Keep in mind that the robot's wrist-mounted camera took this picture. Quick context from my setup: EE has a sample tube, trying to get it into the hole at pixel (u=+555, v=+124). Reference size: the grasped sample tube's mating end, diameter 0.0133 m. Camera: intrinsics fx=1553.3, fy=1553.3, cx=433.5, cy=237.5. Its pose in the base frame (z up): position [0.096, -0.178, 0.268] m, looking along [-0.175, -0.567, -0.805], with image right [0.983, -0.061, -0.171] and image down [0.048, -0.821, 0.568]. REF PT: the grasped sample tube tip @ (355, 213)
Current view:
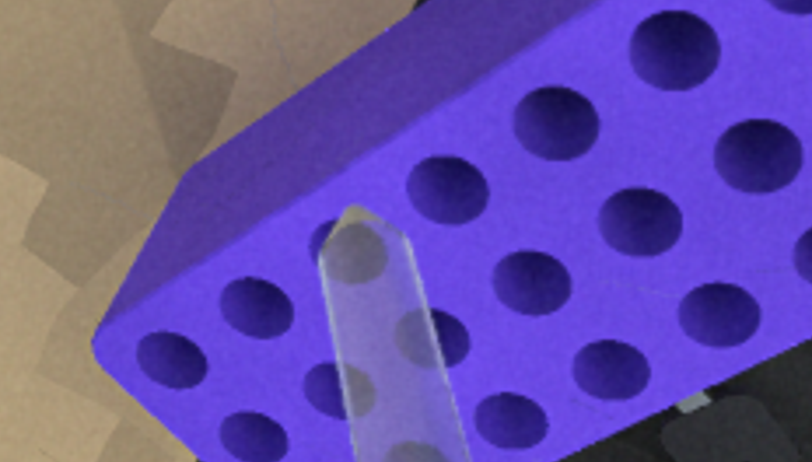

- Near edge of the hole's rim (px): (568, 87)
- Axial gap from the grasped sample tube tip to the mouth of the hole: 3.0 cm
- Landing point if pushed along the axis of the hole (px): (394, 111)
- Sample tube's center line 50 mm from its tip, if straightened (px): (267, 444)
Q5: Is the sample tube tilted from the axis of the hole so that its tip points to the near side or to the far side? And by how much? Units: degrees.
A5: Far side, 5°
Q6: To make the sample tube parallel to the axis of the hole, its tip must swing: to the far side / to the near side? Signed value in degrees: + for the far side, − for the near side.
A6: -5
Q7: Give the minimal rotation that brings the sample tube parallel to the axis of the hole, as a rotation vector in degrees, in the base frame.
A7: [-1, -20, 0]
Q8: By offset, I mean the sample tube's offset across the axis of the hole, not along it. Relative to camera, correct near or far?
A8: Near
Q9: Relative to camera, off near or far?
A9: Far
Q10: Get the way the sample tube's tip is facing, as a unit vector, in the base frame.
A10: [-0.34, 0.01, -0.94]
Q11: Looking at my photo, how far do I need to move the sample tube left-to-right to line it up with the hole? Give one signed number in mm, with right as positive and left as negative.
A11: +25 mm
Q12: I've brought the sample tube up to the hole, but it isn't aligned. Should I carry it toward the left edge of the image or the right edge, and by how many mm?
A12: The right edge, 25 mm
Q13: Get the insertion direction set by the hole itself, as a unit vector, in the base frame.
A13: [0.00, 0.00, -1.00]
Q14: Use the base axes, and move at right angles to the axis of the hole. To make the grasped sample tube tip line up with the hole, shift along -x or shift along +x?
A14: +x
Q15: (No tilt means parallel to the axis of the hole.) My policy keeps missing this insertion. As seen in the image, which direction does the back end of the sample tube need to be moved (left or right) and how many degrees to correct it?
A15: Left, 19 degrees
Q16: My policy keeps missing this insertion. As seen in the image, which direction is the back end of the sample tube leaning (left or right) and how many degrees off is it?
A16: Right, 19 degrees
